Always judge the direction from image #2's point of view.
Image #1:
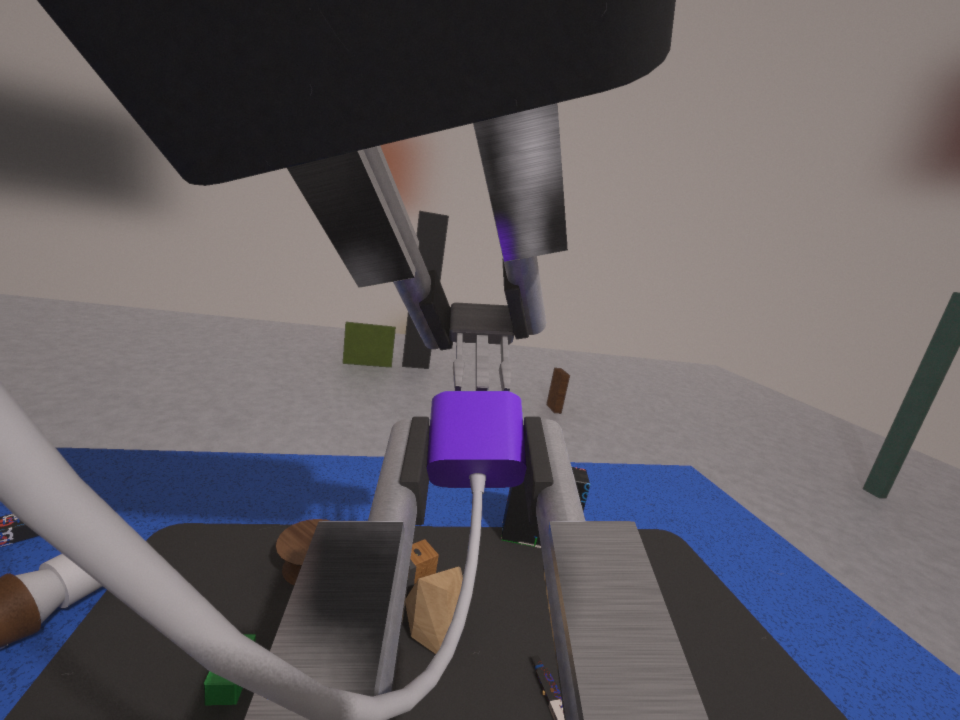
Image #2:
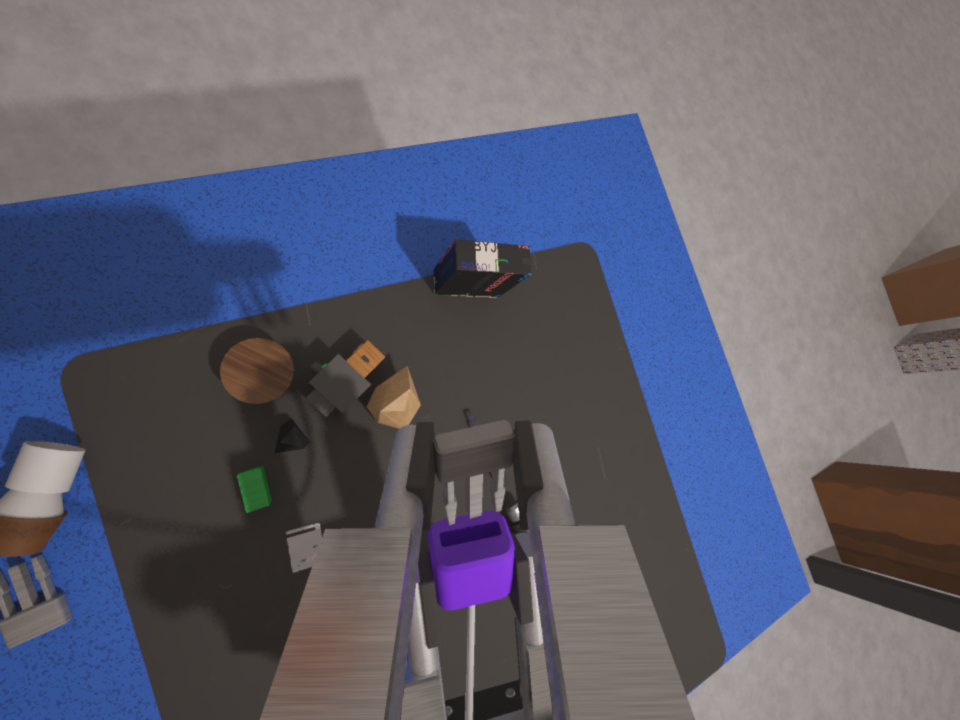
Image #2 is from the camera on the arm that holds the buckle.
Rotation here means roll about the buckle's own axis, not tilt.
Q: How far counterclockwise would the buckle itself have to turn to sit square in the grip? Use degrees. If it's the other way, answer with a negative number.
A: -17.5
